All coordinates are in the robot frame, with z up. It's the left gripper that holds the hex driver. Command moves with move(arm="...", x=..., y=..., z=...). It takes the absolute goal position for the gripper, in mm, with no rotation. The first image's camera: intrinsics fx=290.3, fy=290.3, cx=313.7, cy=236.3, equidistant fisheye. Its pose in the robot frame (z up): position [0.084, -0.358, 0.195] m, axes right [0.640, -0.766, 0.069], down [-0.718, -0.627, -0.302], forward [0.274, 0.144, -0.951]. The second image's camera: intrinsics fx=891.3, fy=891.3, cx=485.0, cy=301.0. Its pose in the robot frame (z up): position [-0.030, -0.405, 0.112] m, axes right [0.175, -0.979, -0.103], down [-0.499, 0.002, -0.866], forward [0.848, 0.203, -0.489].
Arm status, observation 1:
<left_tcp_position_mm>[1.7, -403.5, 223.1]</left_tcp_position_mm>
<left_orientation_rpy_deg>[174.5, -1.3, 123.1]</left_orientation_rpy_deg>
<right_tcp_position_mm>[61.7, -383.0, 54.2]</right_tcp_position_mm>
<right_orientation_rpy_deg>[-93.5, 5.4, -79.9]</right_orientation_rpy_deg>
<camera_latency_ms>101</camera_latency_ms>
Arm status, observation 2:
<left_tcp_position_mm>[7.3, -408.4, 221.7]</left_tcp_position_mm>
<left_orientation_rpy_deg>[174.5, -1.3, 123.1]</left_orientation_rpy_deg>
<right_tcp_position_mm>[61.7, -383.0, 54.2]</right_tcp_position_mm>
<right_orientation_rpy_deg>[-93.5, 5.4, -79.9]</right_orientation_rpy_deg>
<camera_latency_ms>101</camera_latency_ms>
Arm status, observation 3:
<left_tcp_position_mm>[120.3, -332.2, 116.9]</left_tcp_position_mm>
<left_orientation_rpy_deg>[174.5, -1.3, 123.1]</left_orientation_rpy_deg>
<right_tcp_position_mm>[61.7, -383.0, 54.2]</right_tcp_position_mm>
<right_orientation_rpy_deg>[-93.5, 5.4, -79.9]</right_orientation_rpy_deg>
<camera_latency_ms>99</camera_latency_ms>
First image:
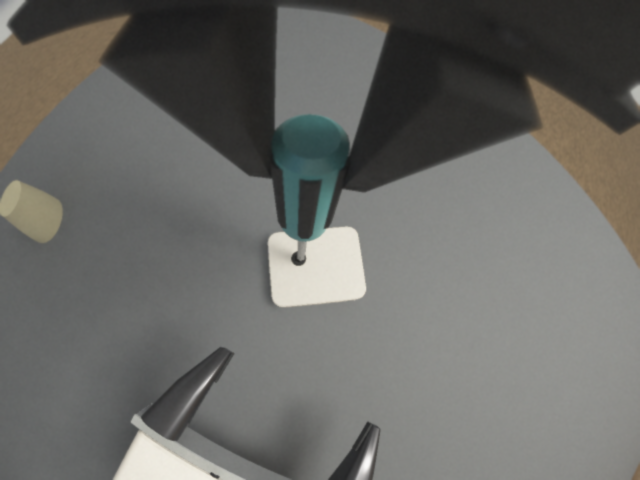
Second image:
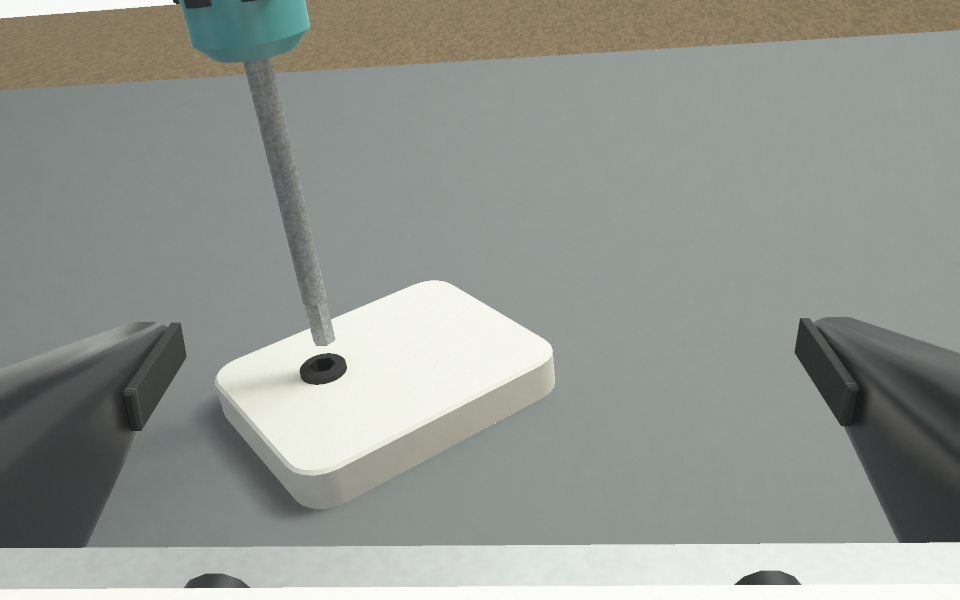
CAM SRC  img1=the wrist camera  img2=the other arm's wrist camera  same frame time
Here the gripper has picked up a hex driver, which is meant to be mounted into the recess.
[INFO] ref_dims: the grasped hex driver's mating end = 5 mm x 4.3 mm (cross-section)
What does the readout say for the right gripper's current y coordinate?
-383.0
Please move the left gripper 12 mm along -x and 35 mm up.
move(arm="left", x=108.3, y=-332.2, z=151.9)
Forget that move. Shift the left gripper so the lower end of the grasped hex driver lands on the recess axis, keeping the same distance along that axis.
move(arm="left", x=120.0, y=-330.6, z=116.9)
